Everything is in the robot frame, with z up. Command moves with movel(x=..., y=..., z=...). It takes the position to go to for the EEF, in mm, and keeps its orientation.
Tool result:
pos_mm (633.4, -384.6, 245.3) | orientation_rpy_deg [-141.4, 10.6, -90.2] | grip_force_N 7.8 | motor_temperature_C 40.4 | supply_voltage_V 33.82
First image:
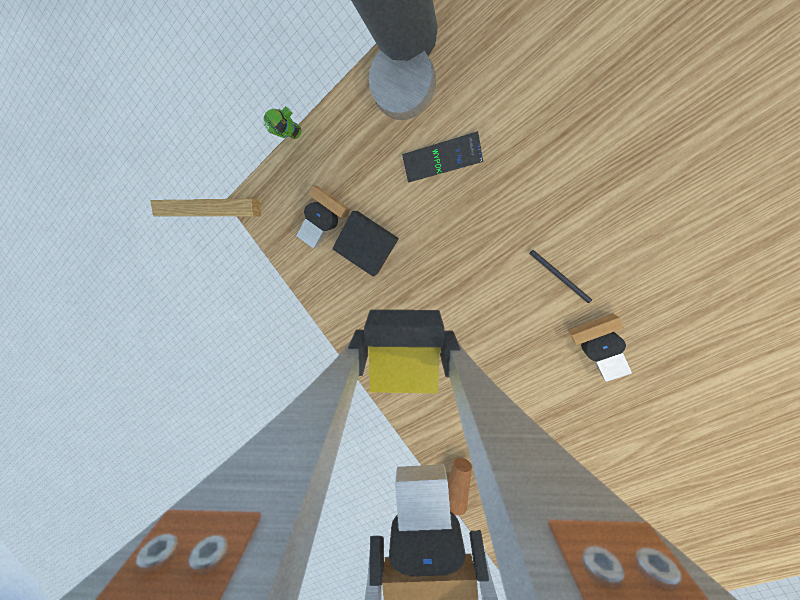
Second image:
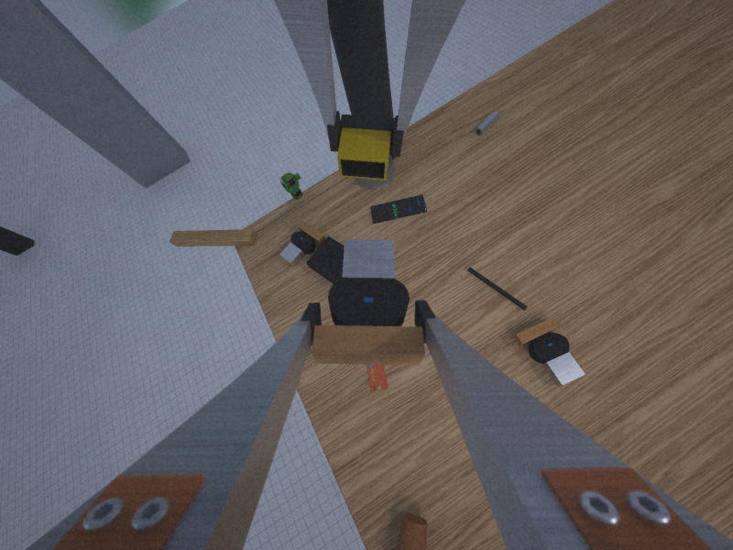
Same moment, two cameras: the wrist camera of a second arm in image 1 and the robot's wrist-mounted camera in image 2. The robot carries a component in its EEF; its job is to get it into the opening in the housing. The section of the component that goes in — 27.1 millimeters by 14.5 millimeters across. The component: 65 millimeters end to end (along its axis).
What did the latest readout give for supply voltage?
33.82 V
